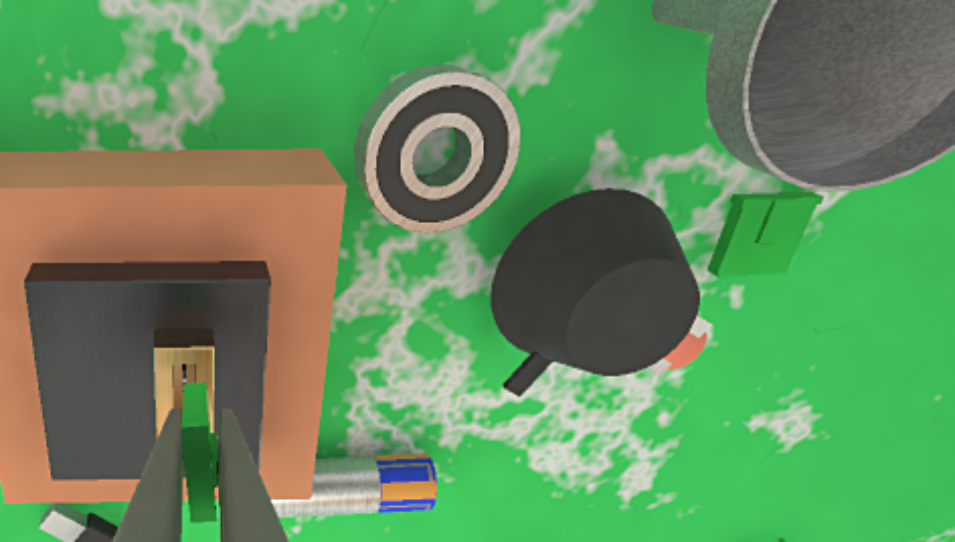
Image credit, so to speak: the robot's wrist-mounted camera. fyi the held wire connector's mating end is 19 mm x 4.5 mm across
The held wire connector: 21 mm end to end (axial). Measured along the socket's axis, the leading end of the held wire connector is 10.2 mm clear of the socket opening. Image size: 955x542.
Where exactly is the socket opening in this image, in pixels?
(184, 403)
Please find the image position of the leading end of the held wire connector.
(199, 424)
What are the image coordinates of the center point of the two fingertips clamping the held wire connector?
(200, 448)
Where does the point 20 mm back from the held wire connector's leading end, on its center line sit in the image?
(199, 472)
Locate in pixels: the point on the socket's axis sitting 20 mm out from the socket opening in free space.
(185, 456)
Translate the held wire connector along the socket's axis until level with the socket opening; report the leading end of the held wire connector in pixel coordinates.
(198, 399)
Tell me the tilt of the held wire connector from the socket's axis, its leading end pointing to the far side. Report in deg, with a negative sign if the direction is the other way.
6
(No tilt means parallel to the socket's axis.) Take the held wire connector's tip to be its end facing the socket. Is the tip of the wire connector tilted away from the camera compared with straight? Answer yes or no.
yes
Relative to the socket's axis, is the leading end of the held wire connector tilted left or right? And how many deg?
right, 2°
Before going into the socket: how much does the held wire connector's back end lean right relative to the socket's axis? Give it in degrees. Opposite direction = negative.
-2
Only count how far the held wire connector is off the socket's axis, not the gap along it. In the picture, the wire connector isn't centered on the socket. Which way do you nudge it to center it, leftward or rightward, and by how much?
Leftward, 3.0 mm
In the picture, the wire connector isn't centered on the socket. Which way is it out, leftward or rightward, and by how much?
Rightward, 3.0 mm
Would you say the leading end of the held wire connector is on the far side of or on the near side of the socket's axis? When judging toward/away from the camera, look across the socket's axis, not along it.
near side
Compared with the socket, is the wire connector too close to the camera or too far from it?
Too close
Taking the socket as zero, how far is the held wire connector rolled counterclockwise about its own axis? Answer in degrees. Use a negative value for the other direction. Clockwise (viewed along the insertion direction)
5
